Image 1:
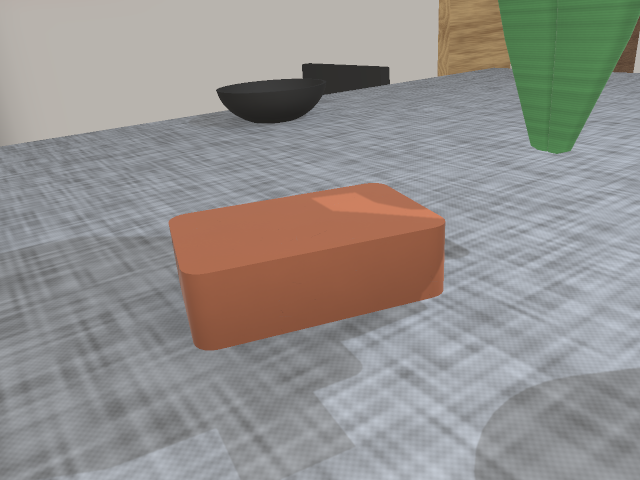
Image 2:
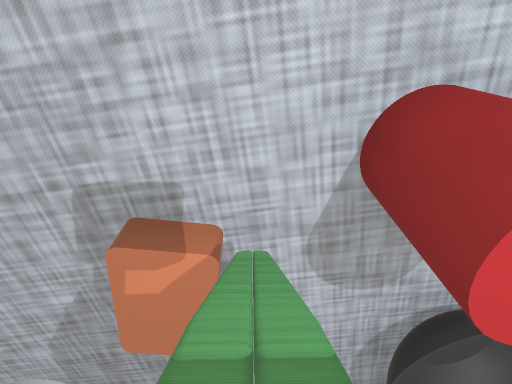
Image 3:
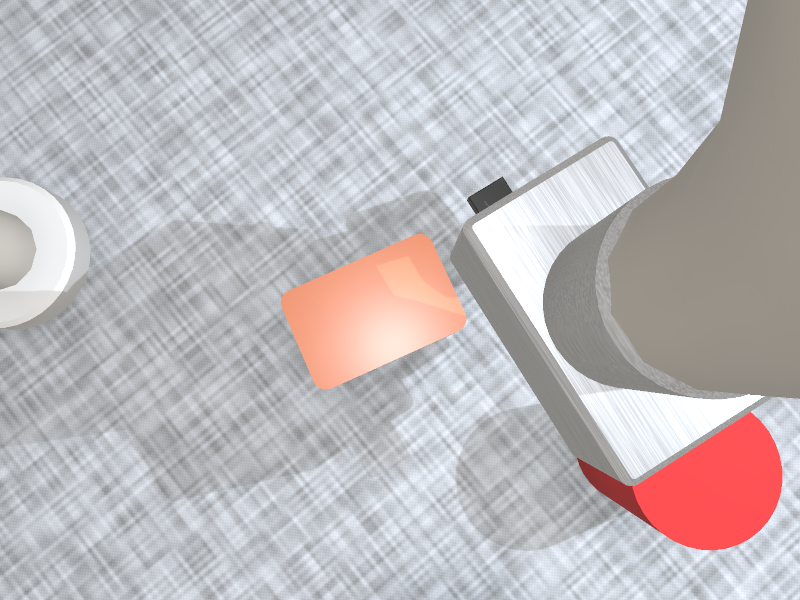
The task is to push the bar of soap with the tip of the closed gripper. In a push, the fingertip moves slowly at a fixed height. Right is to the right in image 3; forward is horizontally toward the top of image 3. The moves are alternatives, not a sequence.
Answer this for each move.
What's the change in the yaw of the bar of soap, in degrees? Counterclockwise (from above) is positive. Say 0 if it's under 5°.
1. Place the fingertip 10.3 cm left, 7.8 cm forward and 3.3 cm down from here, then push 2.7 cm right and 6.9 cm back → -24
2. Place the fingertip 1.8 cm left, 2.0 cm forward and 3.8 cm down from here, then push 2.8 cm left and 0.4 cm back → 0
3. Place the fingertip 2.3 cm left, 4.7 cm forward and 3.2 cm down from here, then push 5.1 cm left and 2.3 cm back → 9
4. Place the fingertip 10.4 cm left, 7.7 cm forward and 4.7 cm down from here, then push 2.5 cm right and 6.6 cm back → -23
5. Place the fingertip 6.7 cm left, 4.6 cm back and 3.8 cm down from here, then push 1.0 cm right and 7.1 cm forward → 38
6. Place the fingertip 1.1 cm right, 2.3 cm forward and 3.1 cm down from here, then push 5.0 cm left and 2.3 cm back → -6
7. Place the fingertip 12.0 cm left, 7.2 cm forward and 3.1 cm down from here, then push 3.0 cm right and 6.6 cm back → 21
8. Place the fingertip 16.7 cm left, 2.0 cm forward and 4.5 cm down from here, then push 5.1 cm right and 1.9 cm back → 12
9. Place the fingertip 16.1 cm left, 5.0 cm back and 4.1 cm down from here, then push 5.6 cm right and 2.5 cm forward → 6
